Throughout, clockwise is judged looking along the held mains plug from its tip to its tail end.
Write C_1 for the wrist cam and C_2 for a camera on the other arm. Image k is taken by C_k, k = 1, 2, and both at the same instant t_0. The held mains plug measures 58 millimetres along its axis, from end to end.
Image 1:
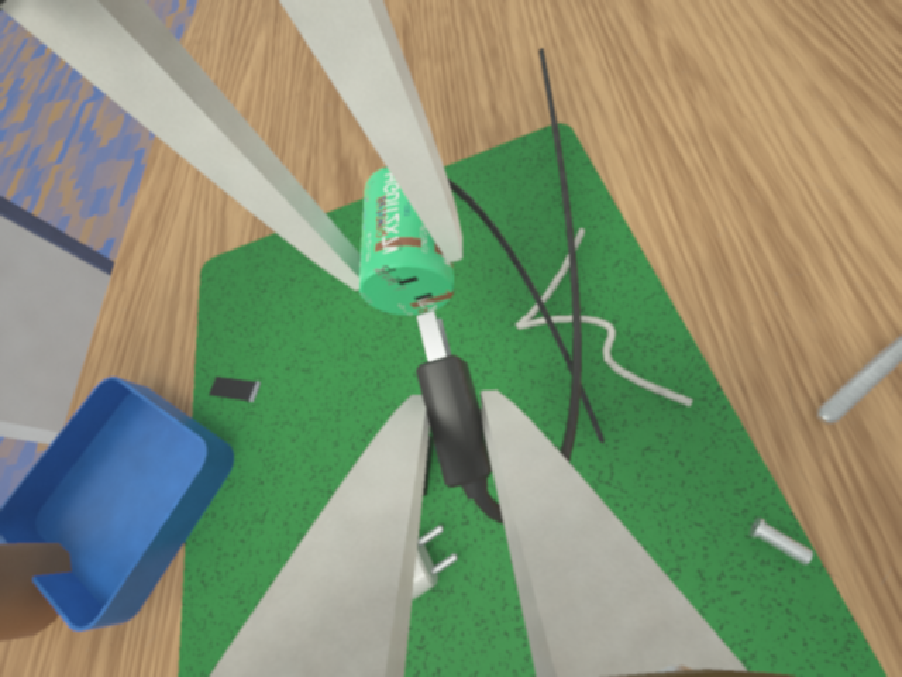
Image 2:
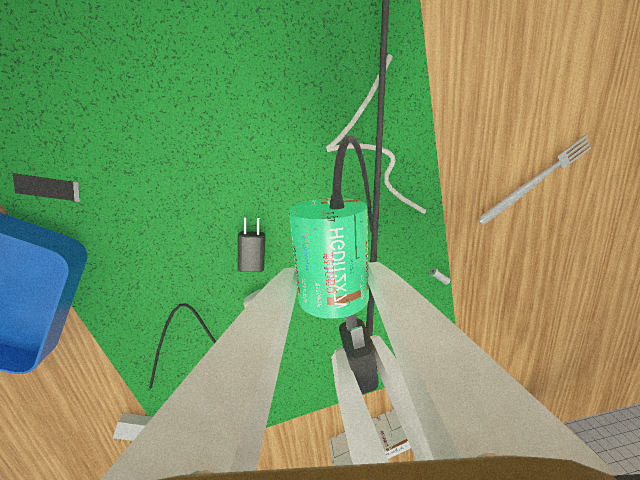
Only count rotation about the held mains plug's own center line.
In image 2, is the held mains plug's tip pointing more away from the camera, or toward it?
Toward

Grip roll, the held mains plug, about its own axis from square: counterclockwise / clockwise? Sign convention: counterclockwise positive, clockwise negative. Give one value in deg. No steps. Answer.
-10.0
